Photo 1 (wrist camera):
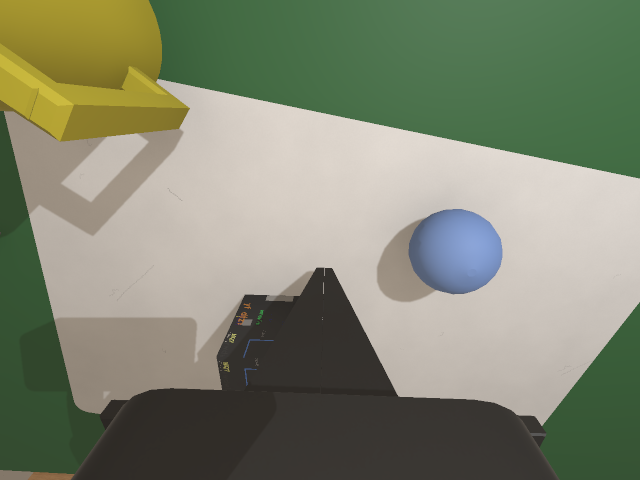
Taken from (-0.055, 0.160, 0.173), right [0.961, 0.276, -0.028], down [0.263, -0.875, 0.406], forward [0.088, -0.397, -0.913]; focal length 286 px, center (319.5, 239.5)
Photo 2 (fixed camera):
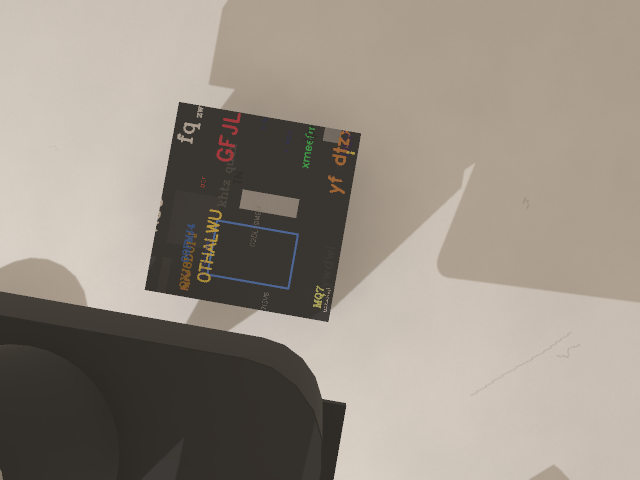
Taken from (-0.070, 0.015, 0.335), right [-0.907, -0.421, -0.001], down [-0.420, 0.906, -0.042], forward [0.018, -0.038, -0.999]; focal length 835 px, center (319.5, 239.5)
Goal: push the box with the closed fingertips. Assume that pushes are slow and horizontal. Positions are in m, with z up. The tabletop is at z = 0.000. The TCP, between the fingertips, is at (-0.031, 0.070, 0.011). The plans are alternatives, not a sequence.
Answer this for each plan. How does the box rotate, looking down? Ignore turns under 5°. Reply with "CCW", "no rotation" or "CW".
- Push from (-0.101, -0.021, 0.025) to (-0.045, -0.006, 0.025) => CCW
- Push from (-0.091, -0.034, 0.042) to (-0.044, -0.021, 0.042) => CCW
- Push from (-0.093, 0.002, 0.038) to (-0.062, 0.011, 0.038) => CW
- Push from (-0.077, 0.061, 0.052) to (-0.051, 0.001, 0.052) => CCW
